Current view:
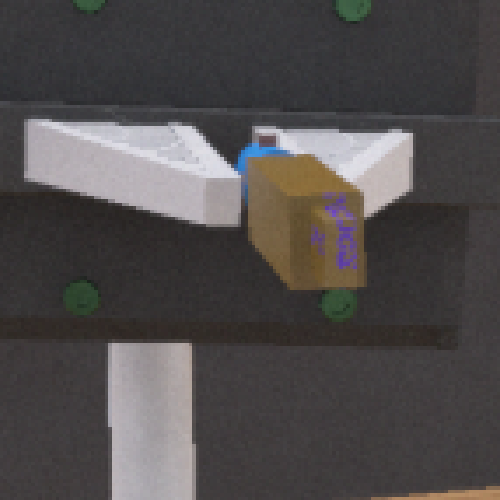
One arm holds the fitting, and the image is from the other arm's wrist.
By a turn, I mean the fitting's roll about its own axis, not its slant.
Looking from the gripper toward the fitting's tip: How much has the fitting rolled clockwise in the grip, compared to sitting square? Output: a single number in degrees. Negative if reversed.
+5
